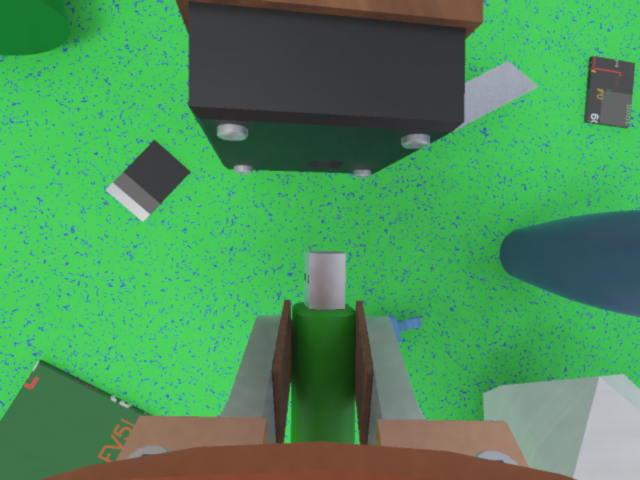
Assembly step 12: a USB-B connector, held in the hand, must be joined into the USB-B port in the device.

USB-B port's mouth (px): x=324, y=164
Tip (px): x=323, y=251
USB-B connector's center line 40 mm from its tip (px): x=321, y=435
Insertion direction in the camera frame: [0.01, -1.00, -0.02]
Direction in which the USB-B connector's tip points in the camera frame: [0.01, -1.00, -0.02]
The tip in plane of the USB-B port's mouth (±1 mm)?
No
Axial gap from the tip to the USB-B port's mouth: 19.8 mm
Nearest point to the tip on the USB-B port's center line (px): x=323, y=249
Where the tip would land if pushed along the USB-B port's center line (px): x=324, y=158
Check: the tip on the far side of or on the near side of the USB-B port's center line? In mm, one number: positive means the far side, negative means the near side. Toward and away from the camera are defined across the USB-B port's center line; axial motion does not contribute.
-7.2
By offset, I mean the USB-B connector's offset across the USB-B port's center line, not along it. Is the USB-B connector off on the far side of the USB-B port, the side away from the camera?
No
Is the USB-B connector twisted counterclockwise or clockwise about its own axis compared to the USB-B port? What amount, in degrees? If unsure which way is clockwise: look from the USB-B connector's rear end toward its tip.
Clockwise, 5°
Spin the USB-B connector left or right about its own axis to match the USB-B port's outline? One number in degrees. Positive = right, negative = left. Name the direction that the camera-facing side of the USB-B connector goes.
-5
